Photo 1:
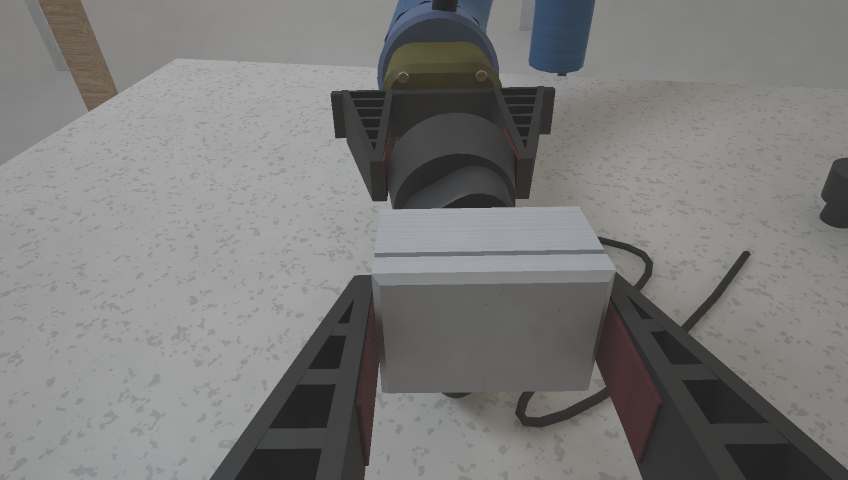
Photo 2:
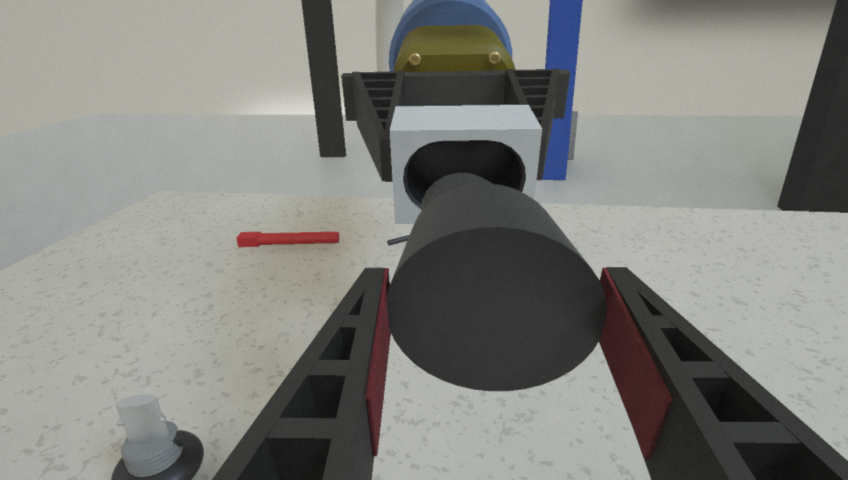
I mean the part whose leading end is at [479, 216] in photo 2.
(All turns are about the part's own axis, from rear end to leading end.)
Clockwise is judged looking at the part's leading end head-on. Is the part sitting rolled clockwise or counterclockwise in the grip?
counterclockwise
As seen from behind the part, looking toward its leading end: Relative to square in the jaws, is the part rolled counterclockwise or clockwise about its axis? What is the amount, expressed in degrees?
31° clockwise
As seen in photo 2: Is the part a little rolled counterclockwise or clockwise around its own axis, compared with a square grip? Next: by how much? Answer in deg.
31° clockwise
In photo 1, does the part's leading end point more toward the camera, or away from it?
toward
